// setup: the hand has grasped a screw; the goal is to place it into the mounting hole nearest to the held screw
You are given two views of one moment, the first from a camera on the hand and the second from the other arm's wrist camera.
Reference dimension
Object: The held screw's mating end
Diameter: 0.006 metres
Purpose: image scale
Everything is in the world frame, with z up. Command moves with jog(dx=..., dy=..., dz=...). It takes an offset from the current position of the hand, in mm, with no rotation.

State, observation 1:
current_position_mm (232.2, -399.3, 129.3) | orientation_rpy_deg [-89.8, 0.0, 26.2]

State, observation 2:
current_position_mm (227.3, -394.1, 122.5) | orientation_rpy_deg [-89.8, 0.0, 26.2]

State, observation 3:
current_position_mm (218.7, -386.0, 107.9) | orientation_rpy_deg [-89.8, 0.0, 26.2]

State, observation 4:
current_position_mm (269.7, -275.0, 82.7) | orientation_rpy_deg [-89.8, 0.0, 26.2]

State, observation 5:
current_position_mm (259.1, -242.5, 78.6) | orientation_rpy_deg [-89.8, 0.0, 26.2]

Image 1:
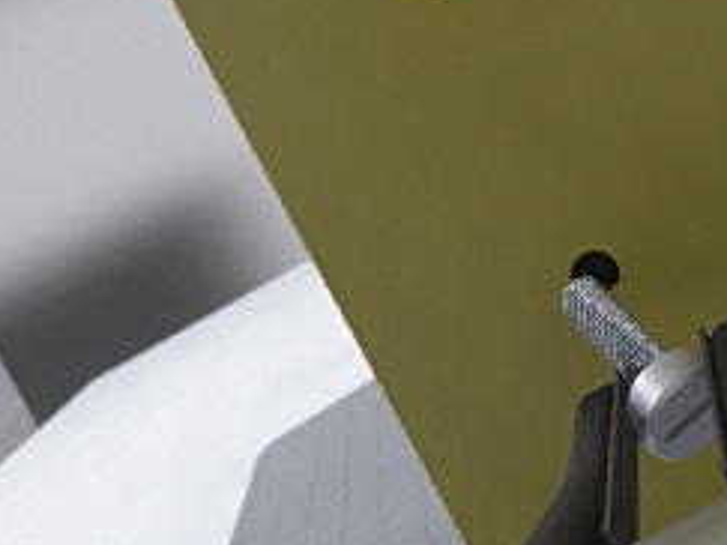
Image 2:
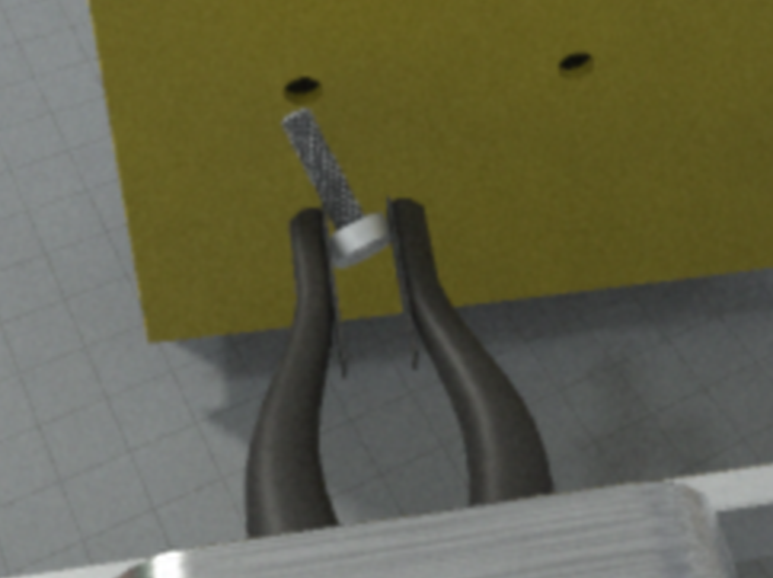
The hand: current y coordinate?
-242.5

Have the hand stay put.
jog(dx=0.0, dy=0.0, dz=0.0)
